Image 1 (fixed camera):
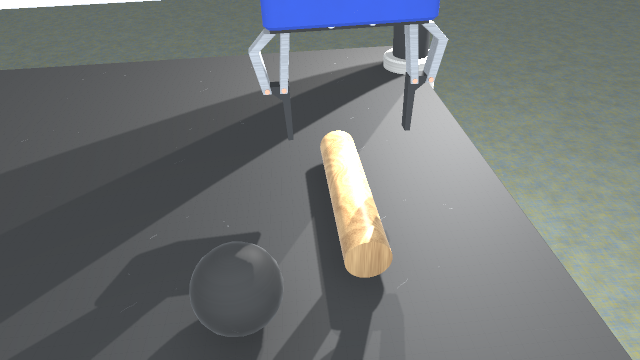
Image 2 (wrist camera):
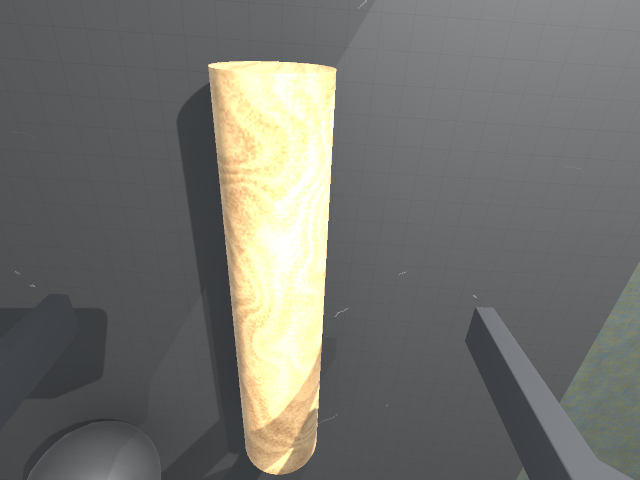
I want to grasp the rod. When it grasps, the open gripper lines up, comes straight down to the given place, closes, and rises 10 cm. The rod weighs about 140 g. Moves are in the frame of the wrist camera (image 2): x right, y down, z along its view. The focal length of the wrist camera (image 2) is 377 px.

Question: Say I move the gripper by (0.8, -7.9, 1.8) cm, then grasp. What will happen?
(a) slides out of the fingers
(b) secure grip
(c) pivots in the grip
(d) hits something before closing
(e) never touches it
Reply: b

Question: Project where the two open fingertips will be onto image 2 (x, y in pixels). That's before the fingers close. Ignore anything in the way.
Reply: (137, 54) and (474, 69)
